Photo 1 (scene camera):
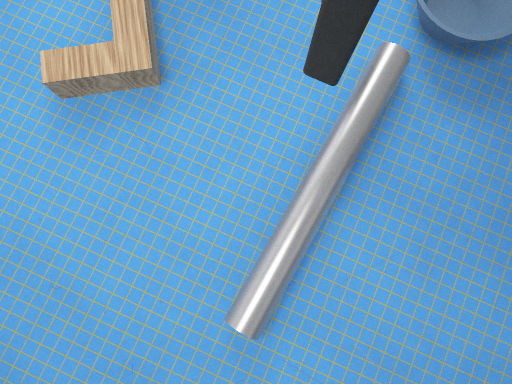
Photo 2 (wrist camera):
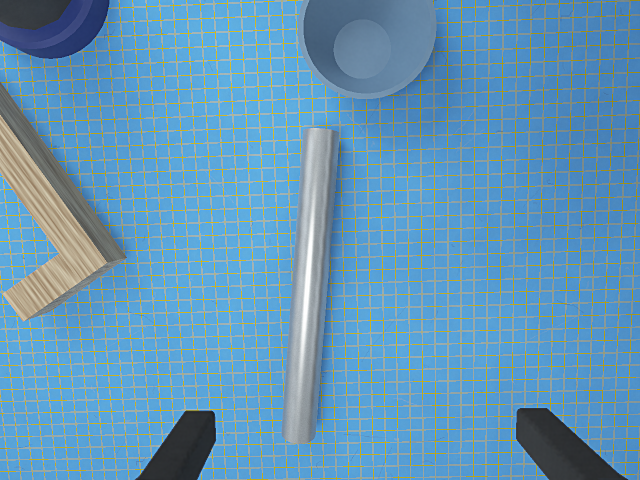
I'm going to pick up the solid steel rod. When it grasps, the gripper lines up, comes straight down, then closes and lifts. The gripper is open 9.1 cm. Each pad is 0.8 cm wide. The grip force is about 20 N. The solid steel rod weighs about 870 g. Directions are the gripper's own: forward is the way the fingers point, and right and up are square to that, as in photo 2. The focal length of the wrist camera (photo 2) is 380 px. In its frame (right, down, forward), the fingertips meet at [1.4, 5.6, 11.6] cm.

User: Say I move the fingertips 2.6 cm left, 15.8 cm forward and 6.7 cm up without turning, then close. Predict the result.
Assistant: It swings in the fingers, since they grip too far from its center of mass.

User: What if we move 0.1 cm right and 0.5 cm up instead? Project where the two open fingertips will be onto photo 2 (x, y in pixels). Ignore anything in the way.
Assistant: [217, 409] and [517, 406]

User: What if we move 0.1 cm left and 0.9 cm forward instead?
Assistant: [220, 411] and [498, 409]

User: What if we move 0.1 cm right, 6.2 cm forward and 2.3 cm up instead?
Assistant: [254, 301] and [451, 299]

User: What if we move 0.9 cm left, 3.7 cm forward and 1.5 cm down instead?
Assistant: [220, 411] and [446, 409]

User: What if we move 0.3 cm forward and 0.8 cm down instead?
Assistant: [219, 444] and [510, 442]

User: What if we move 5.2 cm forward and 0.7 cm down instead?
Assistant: [251, 375] and [456, 373]
